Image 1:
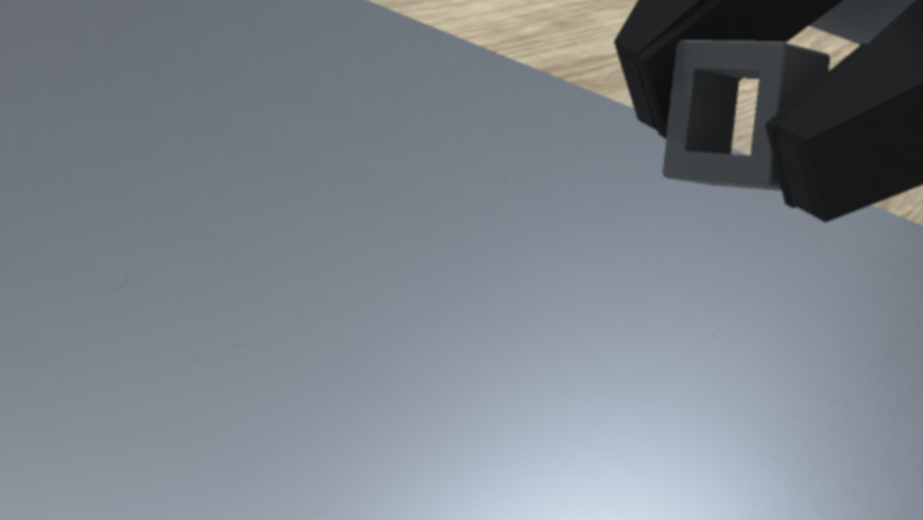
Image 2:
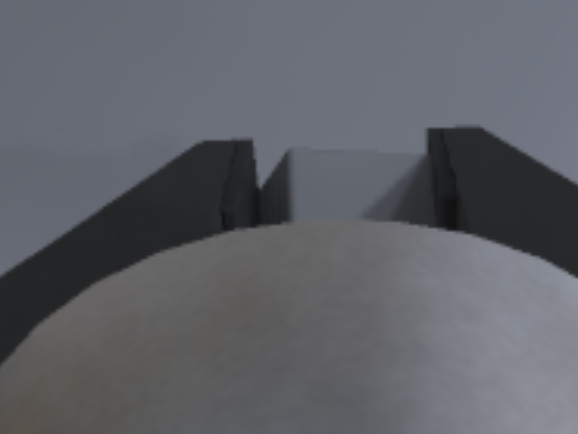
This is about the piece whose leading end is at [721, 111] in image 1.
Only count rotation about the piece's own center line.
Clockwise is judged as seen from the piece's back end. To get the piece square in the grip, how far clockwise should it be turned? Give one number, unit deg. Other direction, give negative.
-19
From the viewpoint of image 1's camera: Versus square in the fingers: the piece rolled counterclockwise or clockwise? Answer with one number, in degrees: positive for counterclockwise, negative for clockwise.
19
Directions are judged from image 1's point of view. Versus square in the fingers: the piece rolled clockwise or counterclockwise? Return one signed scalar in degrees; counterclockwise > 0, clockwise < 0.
19
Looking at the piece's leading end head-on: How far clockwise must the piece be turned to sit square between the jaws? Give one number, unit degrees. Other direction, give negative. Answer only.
19
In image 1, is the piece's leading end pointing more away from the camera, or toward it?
toward
